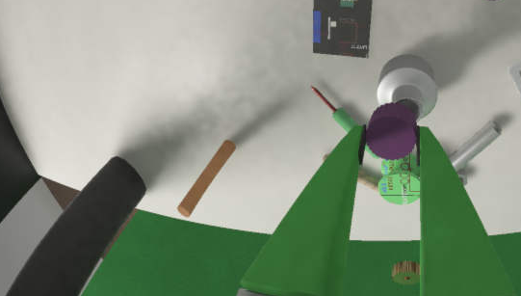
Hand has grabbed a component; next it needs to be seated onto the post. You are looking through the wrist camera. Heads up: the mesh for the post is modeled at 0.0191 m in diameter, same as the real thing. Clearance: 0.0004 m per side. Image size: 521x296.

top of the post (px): [406, 112]
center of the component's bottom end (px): [393, 123]
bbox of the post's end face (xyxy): [390, 98, 423, 126]
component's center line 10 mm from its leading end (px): [391, 132]
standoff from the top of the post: 12 mm
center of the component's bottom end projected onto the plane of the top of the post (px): [394, 112]
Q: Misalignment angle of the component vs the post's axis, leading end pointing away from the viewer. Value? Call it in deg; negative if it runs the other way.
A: +5
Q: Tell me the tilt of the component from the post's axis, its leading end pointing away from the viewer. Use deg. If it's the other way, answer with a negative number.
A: +5
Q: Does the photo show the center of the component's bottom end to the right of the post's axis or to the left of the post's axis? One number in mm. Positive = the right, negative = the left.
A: -7
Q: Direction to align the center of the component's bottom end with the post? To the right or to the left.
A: right
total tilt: 6°
